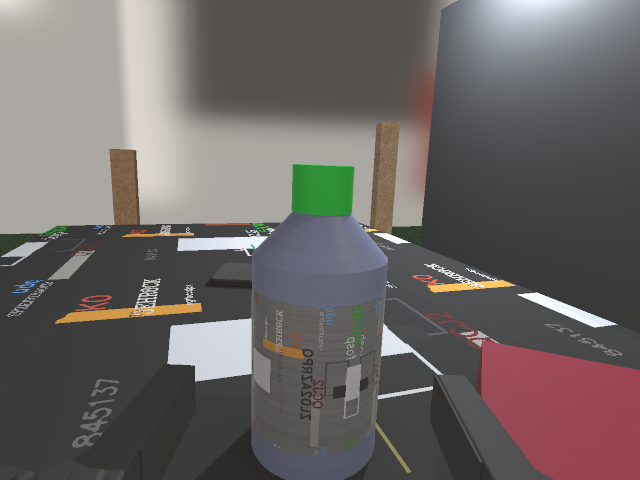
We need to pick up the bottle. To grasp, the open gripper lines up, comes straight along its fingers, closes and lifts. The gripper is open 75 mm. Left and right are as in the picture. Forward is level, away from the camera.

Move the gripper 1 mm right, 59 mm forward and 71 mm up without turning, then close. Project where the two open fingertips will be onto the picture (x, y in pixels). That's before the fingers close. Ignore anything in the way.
(236, 161) and (410, 167)

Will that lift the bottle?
No.

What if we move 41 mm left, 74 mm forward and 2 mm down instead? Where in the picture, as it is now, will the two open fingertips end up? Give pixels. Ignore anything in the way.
(159, 304) and (308, 310)

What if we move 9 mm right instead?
(223, 389) and (458, 398)
